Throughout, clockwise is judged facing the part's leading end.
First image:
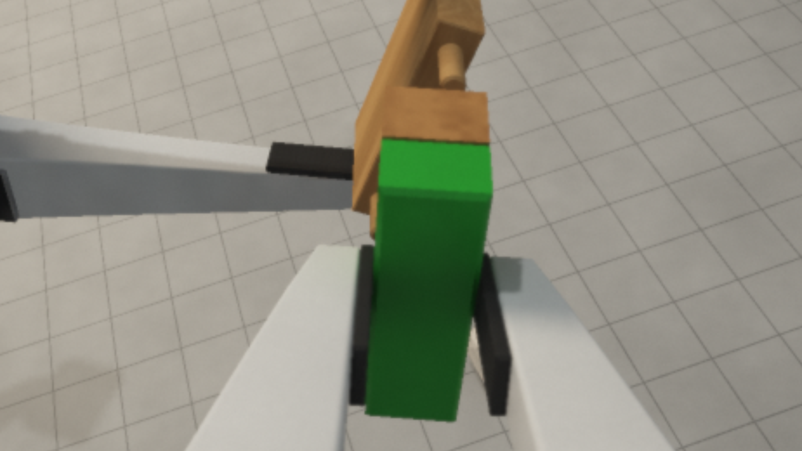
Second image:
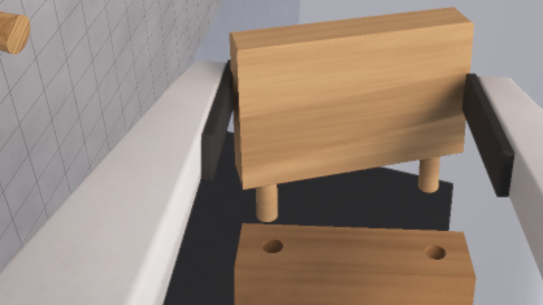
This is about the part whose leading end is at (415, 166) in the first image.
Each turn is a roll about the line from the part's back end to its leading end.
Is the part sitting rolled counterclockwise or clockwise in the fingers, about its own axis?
Clockwise
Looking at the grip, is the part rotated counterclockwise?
No
